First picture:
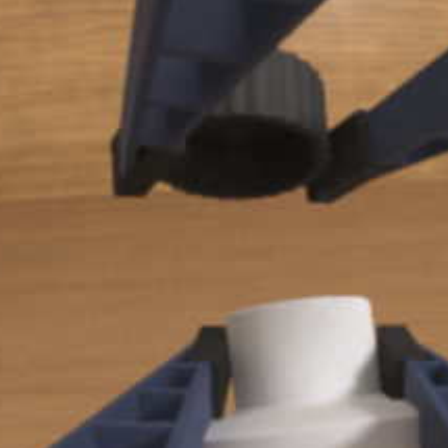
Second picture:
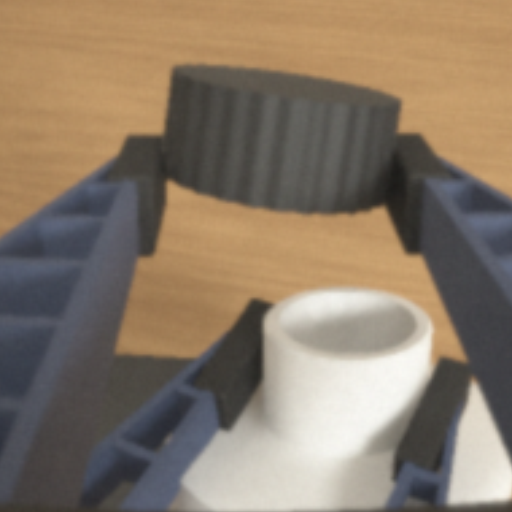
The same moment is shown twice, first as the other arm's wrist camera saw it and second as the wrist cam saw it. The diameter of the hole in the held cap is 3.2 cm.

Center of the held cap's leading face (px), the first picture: (237, 161)
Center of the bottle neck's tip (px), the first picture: (297, 309)
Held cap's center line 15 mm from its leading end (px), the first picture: (237, 99)
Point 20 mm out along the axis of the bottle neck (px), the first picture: (286, 218)
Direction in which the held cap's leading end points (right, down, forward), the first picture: [0.03, 0.95, -0.31]
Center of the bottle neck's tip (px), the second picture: (348, 320)
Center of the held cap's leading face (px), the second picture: (272, 182)
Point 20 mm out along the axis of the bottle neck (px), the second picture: (352, 217)
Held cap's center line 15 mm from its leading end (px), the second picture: (286, 90)
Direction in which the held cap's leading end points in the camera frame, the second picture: [-0.14, 0.99, 0.10]
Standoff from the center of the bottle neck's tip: 29.1 mm
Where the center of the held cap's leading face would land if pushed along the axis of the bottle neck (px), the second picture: (271, 344)
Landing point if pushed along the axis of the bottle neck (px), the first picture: (253, 304)
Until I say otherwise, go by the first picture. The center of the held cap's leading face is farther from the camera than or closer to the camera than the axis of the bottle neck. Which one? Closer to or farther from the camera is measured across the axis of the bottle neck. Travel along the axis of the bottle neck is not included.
Closer
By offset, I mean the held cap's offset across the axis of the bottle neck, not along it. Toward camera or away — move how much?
14.1 mm away from the camera.
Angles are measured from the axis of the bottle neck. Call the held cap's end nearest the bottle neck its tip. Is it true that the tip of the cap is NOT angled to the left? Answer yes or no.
no
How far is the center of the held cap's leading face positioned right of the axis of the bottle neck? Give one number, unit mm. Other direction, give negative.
-8.5
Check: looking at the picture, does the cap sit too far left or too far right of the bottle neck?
Too far left
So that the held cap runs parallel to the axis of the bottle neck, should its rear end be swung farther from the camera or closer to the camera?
Closer
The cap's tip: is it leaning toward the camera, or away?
toward
